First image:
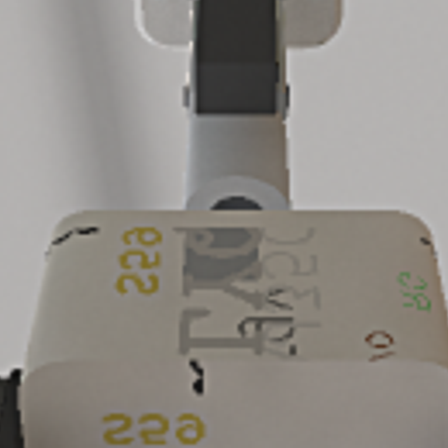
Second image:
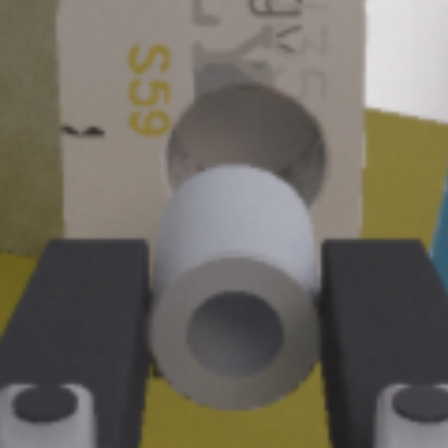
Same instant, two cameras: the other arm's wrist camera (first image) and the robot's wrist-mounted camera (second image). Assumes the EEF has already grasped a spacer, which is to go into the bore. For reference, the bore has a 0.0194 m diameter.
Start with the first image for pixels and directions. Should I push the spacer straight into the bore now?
No. Move the spacer 1.3 mm farther from the camera. Then slide it straight in.
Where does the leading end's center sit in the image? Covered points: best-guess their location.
(236, 219)
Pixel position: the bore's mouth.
(237, 337)
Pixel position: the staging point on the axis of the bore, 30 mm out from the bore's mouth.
(237, 193)
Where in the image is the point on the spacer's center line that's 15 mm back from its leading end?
(237, 157)
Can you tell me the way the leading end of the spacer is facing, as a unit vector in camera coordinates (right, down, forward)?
[0.00, 0.50, -0.87]
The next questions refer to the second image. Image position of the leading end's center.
(235, 238)
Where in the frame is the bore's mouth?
(245, 164)
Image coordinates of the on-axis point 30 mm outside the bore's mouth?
(247, 269)
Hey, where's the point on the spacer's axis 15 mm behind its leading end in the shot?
(235, 301)
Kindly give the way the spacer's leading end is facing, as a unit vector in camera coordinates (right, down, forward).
[0.00, -0.32, 0.95]
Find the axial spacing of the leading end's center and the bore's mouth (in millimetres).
22.4
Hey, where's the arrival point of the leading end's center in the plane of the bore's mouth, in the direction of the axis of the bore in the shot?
(235, 163)
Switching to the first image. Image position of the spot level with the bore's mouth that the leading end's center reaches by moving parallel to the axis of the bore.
(236, 330)
